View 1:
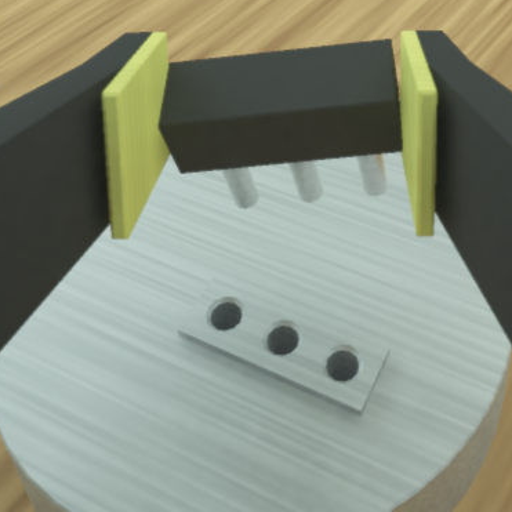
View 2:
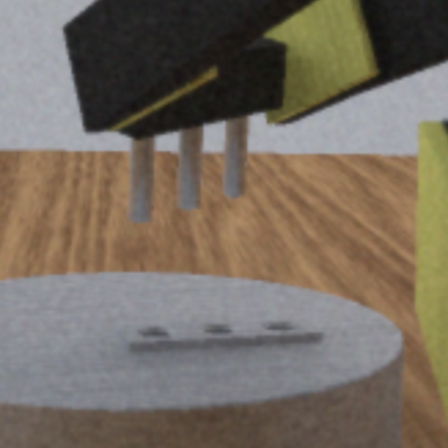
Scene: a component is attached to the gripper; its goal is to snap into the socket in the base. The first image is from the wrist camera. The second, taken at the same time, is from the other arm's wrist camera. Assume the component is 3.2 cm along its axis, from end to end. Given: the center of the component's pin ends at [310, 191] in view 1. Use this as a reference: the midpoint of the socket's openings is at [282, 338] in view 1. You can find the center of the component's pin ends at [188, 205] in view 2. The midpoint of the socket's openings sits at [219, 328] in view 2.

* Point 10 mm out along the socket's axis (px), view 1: [279, 304]
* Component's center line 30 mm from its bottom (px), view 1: [279, 89]
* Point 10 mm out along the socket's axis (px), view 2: [220, 275]
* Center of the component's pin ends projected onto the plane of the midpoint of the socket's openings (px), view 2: [185, 308]
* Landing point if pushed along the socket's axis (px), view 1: [314, 262]
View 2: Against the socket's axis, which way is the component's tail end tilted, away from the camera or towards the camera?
Towards
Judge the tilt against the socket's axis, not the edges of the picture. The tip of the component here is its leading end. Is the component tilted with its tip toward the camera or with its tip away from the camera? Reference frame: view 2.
It's tilted 12° with its tip away from the camera.
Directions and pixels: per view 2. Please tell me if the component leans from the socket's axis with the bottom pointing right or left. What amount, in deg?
Left, 1°
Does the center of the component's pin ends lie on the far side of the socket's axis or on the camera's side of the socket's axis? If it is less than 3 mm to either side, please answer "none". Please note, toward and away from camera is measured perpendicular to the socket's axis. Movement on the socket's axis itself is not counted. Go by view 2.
Far side
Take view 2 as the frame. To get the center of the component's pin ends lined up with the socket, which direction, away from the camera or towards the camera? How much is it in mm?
Towards, 16 mm
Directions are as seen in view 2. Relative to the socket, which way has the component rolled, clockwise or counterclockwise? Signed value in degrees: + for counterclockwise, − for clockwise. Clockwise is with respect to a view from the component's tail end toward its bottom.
25
